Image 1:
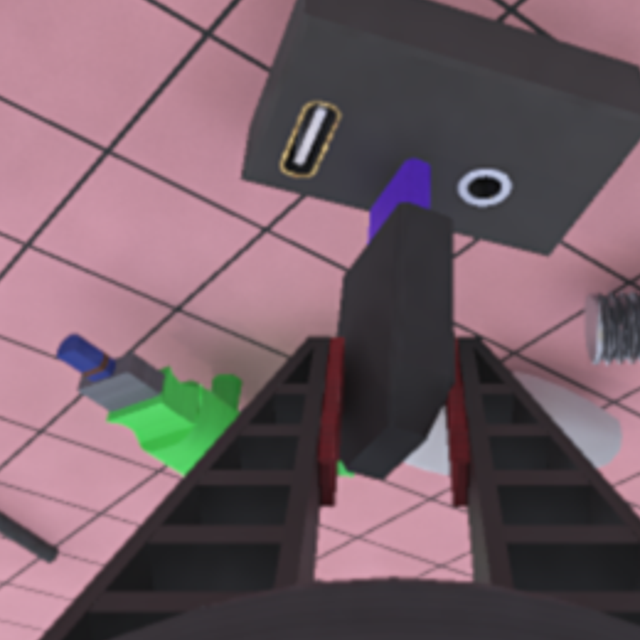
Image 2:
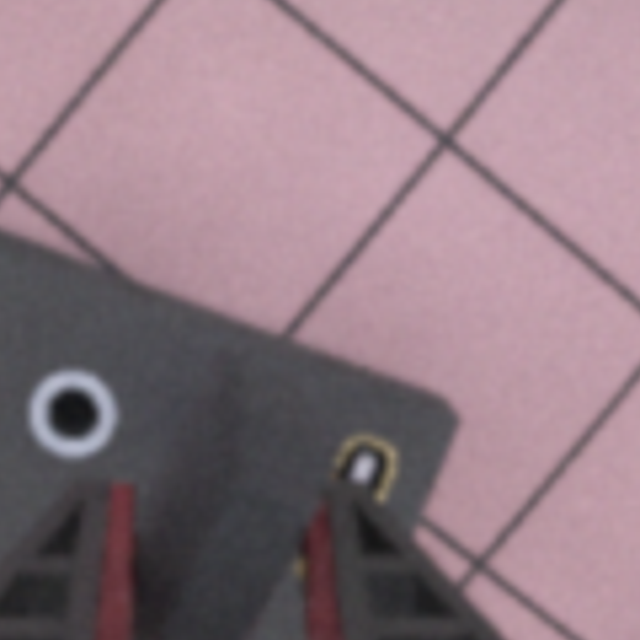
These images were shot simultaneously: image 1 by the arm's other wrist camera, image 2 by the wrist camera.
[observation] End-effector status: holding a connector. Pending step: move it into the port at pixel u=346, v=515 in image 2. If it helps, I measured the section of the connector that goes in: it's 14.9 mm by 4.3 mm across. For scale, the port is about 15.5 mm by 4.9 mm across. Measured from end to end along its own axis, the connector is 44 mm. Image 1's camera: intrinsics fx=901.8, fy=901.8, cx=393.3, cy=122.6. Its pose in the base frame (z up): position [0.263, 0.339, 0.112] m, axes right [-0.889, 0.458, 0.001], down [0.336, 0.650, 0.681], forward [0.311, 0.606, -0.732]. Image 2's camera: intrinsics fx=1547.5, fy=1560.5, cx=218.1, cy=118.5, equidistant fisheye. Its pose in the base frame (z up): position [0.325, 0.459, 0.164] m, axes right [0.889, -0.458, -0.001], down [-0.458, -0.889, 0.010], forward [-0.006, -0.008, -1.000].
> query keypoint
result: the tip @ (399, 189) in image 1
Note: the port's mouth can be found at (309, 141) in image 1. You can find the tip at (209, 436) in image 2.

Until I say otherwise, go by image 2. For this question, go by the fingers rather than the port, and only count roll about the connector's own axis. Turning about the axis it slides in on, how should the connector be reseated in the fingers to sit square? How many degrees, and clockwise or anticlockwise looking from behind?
27 degrees anticlockwise
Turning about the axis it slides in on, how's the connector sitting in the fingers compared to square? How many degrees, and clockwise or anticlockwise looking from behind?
27 degrees clockwise
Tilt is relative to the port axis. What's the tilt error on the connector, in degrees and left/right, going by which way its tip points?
3° left
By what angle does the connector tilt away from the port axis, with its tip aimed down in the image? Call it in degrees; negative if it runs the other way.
-1
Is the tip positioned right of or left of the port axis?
left
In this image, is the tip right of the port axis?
no
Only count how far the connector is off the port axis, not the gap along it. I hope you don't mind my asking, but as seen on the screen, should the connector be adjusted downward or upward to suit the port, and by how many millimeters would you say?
Downward, 9 mm
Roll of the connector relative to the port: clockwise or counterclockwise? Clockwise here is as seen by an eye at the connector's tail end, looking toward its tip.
clockwise
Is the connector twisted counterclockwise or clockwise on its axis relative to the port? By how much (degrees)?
6° clockwise
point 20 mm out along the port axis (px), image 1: (299, 244)
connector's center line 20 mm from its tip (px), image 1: (394, 293)
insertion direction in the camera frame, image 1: [0.00, -0.68, 0.73]
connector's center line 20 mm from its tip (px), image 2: (218, 489)
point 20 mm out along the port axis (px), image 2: (364, 574)
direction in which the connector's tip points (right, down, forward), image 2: [-0.04, -0.02, 1.00]
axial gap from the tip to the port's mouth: 2 mm
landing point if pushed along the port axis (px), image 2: (209, 431)
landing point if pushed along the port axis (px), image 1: (399, 180)
